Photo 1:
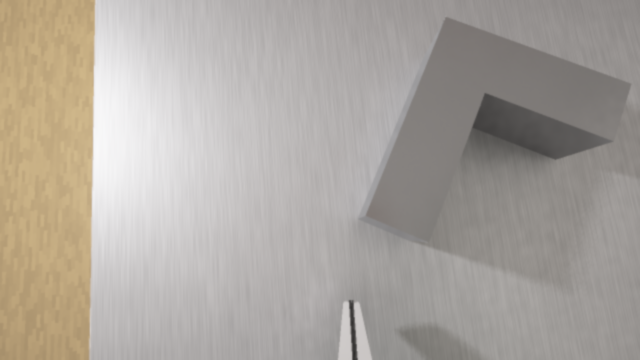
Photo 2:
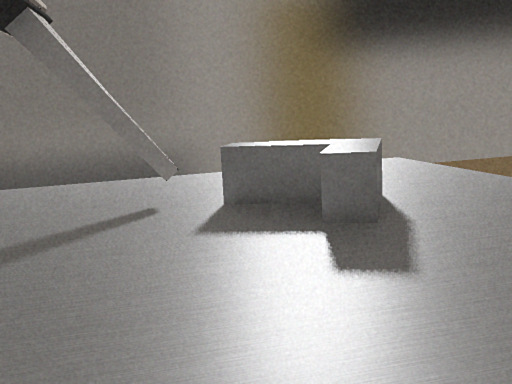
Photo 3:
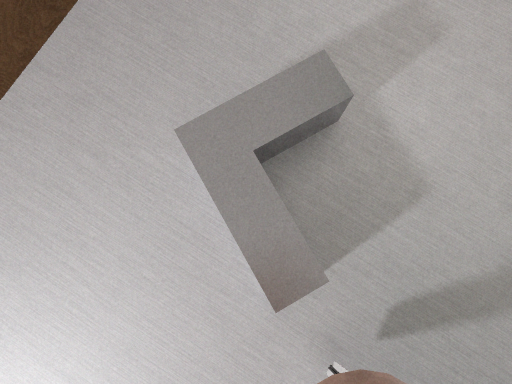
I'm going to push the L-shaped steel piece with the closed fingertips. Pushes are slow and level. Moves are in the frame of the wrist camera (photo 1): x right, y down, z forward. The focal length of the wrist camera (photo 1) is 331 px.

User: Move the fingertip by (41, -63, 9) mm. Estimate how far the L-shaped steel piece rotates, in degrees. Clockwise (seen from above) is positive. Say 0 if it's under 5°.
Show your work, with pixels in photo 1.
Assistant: The push goes from (350, 308) to (439, 162).
In photo 1, it goes mostly up.
The center of mass is at (465, 124).
The push's line passes through the center of mass.
Pushing up, through the center of mass, slides it with almost no turn.
Answer: 0
